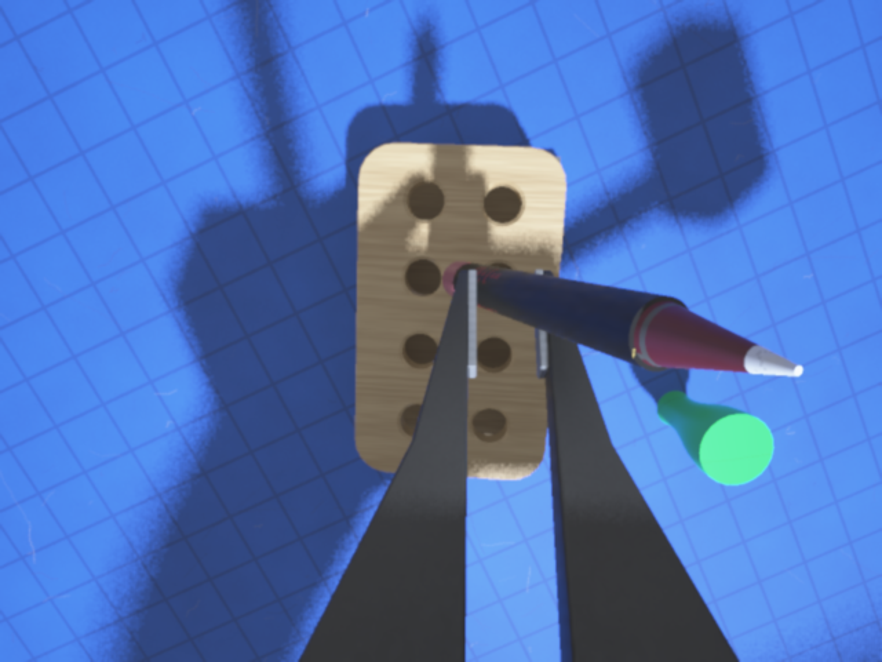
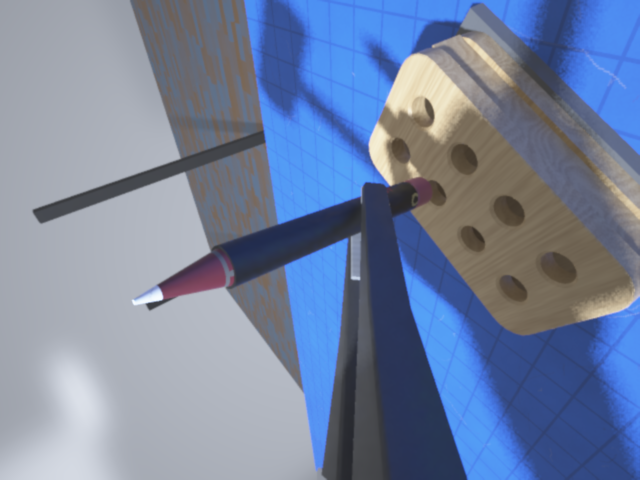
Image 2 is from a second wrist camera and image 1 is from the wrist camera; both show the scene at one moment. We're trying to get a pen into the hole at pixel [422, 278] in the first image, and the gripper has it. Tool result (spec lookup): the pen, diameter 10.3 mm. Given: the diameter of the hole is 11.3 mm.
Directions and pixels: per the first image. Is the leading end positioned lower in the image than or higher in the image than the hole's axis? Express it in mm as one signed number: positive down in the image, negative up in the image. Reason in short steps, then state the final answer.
Leading end at (458, 279), hole at (422, 278)
Gap along the axis ≈ 12.0 mm
Pushed straight in, it lands at (459, 276)
Its miss has a component of 1.7 px up in the image
Scale that way ≈ 3.34 px/mm
Offset = 1.7 / 3.34 = 0.5 mm
Answer: -0.5

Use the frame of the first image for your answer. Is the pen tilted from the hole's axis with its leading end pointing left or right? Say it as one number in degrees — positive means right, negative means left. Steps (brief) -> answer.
Leading end at (458, 279)
50 mm back along its center line: (546, 303)
If it were straight, that would be at (452, 298)
The difference has a component of 95.4 px right
At about 5.4 px/mm, that's 95.4 / 5.4 = 17.7 mm
Its tail end leans asin(17.7 / 50) = 21° that way, so its leading end points left
Answer: -21

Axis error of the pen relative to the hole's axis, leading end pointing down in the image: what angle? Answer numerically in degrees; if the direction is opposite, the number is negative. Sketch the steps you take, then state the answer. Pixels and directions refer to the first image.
Leading end at (458, 279)
50 mm back along its center line: (546, 303)
If it were straight, that would be at (452, 298)
The difference has a component of 5.7 px down in the image
At about 5.36 px/mm, that's 5.7 / 5.36 = 1.1 mm
Its tail end leans asin(1.1 / 50) = 1° that way, so its leading end points up in the image
Answer: -1

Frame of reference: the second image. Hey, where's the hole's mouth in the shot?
(433, 194)

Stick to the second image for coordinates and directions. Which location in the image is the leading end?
(420, 190)

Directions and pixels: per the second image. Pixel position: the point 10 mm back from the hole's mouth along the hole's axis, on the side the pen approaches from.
(414, 205)

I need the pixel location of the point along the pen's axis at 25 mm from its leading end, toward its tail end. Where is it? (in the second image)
(378, 207)

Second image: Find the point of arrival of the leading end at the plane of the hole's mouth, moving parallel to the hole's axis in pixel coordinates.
(444, 177)

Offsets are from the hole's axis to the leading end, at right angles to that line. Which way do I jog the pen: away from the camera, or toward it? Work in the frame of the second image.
away

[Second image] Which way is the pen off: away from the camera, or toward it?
toward
